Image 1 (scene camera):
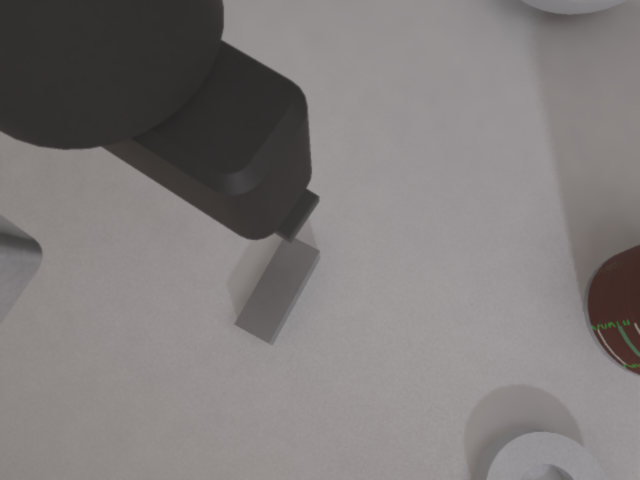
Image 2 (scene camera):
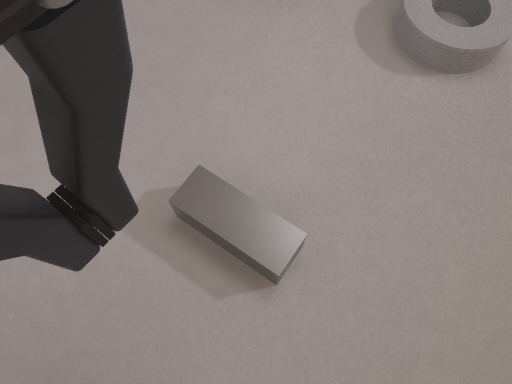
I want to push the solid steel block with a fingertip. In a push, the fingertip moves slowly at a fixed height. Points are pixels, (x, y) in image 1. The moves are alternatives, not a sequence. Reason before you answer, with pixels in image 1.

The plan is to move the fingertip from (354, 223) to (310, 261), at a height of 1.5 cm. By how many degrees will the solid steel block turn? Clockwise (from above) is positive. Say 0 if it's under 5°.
Center of mass: (279, 289)
The line of the push goes through the center of mass.
That leaves almost no lever to turn it.
Answer: 0

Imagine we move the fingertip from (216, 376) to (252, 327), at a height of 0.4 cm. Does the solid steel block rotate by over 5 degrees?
Center of mass: (279, 289)
The line of the push goes through the center of mass.
That leaves almost no lever to turn it.
Answer: No
